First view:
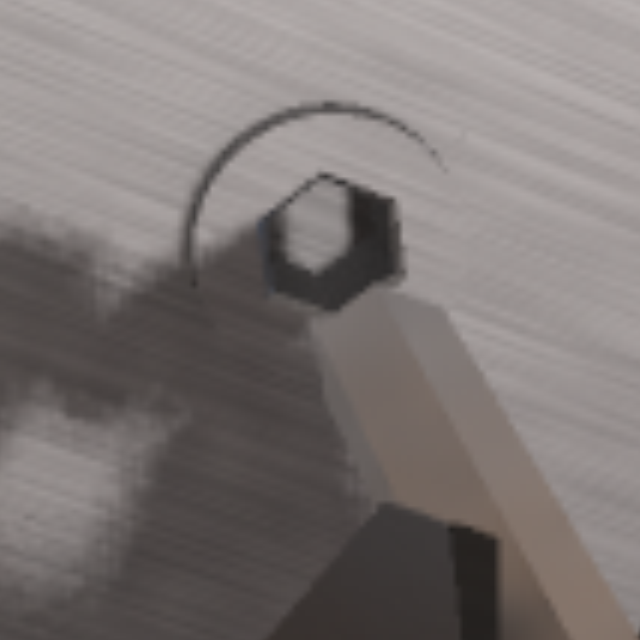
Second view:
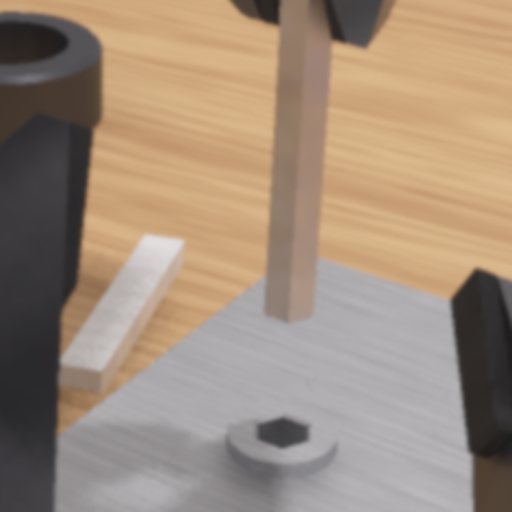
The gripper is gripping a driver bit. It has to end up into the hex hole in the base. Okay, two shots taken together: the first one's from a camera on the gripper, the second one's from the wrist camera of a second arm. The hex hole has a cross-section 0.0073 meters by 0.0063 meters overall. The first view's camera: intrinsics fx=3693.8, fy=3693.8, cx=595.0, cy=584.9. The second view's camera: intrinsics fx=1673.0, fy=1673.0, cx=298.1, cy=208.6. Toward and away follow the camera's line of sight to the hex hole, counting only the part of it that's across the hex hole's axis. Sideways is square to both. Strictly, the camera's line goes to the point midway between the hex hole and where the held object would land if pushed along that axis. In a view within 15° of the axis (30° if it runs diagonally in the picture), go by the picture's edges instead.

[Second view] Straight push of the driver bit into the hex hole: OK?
Yes. It's lined up and straight, so guide it straight in.
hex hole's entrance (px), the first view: (331,249)
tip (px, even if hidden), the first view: (382,351)
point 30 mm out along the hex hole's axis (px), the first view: (425,435)
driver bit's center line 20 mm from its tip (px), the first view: (457,494)
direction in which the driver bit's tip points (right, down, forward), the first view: [-0.21, -0.35, 0.91]
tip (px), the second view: (288,310)
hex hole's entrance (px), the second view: (282,430)
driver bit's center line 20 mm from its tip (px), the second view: (297,163)
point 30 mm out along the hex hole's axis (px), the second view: (293,220)
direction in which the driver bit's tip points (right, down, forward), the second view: [-0.06, 0.88, 0.46]
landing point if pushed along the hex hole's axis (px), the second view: (282,430)
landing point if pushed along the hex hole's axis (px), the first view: (331,249)
